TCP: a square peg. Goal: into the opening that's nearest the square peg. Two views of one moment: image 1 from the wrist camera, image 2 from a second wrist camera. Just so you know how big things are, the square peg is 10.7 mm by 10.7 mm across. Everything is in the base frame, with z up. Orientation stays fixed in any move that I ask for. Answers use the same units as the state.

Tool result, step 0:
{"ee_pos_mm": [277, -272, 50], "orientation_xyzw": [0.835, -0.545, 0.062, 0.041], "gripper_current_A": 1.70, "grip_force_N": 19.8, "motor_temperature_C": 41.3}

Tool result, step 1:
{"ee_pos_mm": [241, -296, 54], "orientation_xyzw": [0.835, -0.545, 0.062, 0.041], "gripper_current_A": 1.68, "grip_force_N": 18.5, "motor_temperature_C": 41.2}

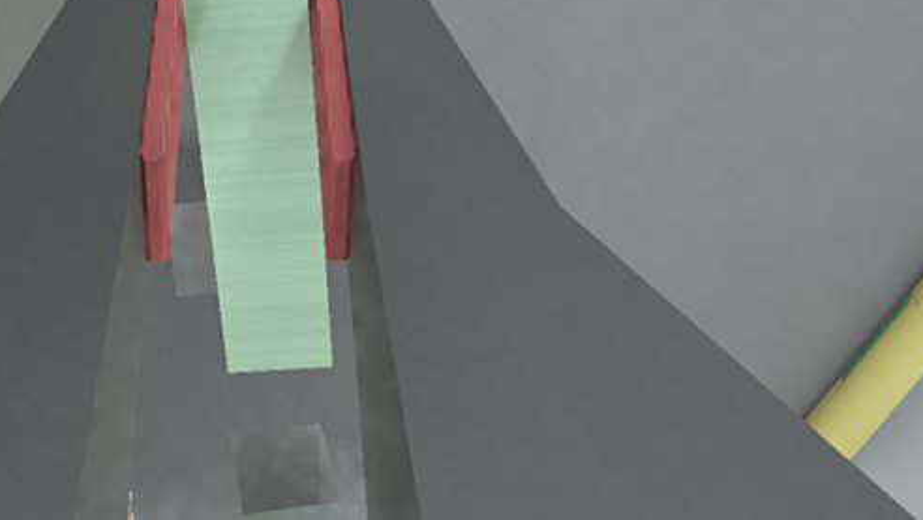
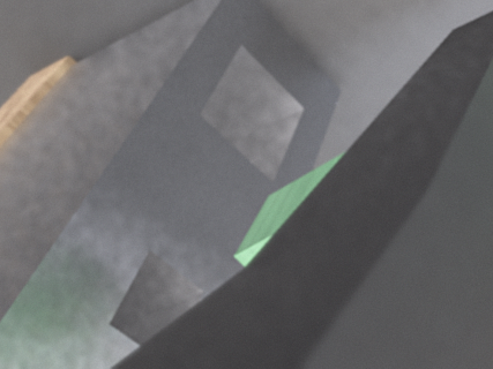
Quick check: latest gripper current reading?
1.68 A
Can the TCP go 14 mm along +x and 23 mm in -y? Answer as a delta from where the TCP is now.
[14, -23, 0]
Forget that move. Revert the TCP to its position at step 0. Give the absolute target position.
[277, -272, 50]
